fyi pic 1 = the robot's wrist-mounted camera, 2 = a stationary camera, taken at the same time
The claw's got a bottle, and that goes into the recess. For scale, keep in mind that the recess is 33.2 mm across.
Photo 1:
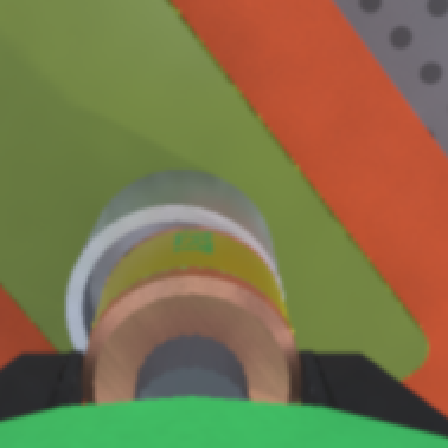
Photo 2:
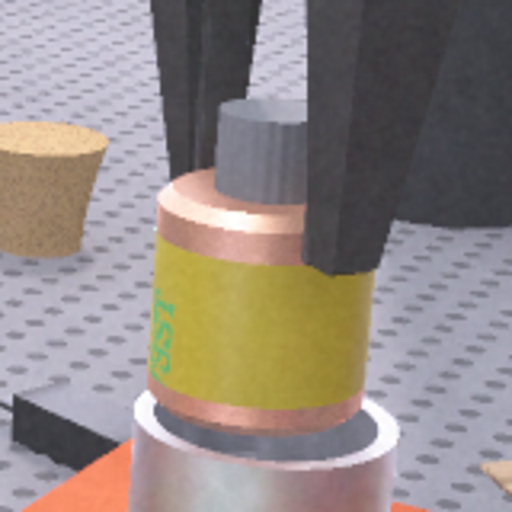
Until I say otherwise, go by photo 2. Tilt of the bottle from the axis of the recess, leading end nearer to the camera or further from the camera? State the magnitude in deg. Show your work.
Leading end at (253, 403)
30 mm back along its center line: (267, 209)
If it were straight, that would be at (270, 211)
The difference has a component of 1.1 px further from the camera
At about 1.91 px/mm, that's 1.1 / 1.91 = 0.6 mm
Its back end leans asin(0.6 / 30) = 1° that way, so its leading end points nearer to the camera
Final answer: 1° nearer
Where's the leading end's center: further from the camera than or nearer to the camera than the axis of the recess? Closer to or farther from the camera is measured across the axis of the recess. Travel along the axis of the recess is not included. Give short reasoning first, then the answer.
Photo 2: leading end at (253, 403), recess at (265, 418)
Photo 1: leading end at (191, 310), recess at (175, 311)
Let g be the gap along the axis, d the offset away from photo 2's camera, and s the offset to the right in photo 2
s ≈ -2.0 mm
In photo 2 it looks 2.1 mm out along the axis: 0.93 g + 0.36 d = 2.1
In photo 1 it looks 2.9 mm across the axis (right is positive): 0.92 d - 0.39 s = 2.9
Solving: g = 1.4 mm, d = 2.3 mm
Final answer: Further
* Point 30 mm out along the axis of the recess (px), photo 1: (166, 378)
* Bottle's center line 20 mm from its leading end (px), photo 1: (191, 352)
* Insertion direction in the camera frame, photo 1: [0.02, -0.23, 0.97]
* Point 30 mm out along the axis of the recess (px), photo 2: (283, 226)
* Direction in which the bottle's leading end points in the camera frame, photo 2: [-0.02, 0.96, 0.29]
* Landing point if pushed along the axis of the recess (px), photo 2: (252, 412)
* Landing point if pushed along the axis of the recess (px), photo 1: (191, 308)
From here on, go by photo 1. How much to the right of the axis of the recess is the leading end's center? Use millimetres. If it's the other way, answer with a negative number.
2.9
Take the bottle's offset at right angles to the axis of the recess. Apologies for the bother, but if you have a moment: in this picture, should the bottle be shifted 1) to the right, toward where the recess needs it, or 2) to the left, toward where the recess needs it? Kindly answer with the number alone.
2
